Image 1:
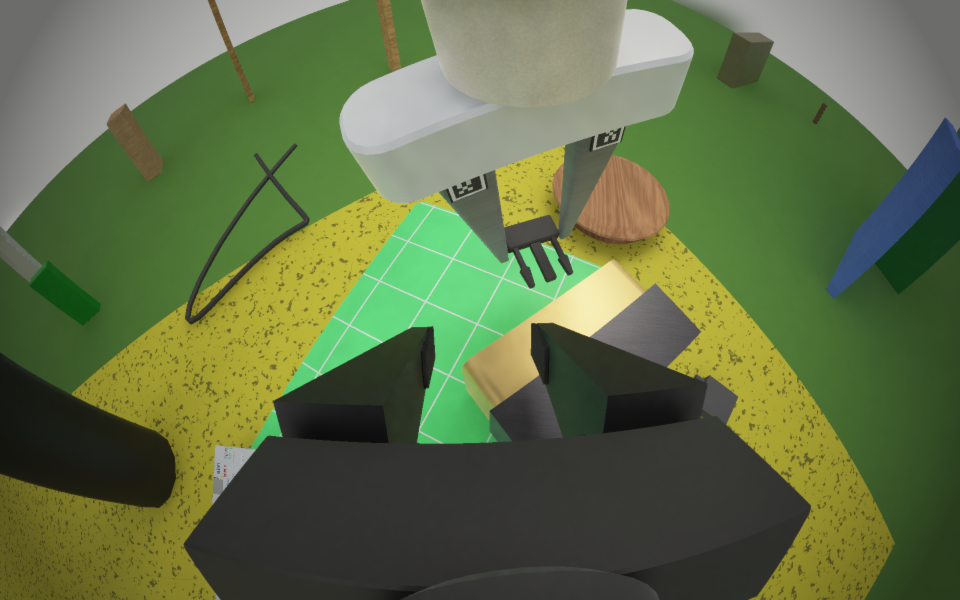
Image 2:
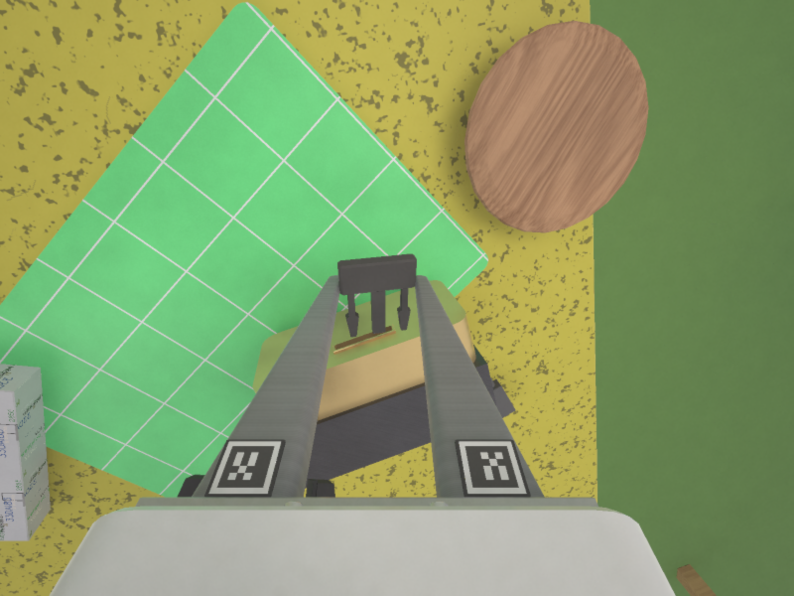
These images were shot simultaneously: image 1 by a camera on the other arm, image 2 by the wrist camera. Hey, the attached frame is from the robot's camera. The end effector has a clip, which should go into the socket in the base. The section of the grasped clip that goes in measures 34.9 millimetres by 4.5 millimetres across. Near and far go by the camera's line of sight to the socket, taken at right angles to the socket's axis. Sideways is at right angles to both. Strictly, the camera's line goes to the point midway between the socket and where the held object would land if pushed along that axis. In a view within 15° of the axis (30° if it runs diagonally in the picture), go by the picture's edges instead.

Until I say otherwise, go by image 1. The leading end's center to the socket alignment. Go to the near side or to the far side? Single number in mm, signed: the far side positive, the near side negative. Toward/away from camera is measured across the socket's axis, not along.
9.7
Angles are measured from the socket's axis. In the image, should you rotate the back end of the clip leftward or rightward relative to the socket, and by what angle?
Leftward, 17°
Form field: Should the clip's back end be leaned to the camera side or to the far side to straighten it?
The back end should be leaned 3° to the far side.
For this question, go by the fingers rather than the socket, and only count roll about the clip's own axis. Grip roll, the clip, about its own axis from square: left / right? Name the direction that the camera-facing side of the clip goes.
Right
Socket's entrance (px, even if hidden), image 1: (547, 311)
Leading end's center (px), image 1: (551, 280)
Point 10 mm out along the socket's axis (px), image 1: (537, 300)
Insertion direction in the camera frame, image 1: [0.58, 0.70, -0.41]
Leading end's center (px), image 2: (378, 330)
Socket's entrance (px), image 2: (363, 337)
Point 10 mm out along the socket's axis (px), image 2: (358, 323)
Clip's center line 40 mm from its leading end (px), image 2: (377, 268)
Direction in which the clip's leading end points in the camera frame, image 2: [0.00, 0.84, 0.54]
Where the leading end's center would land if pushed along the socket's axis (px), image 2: (383, 345)
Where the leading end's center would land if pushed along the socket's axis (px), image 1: (562, 291)
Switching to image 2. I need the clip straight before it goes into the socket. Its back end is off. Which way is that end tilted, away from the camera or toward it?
Toward the camera.
